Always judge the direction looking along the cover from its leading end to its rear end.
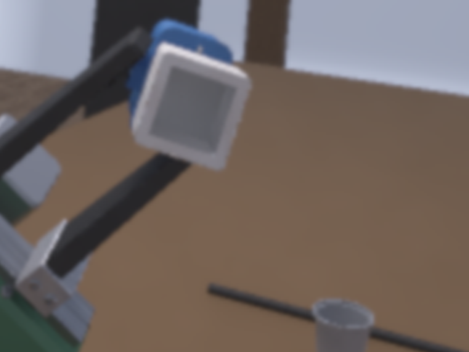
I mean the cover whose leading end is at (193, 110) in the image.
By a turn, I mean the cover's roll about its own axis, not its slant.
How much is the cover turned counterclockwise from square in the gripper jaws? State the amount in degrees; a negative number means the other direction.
+25.9
